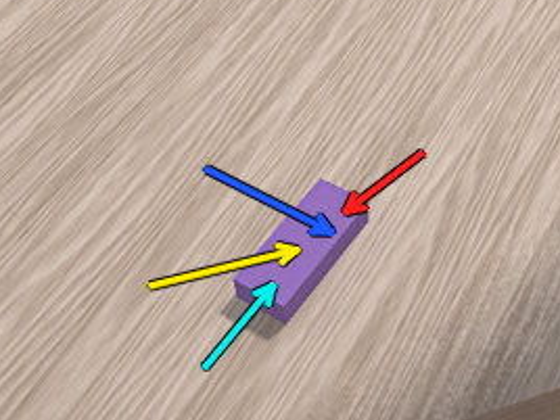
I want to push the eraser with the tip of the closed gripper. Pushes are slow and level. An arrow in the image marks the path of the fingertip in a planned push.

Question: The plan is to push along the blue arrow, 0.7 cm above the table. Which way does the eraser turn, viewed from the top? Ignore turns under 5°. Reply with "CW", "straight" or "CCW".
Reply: CW
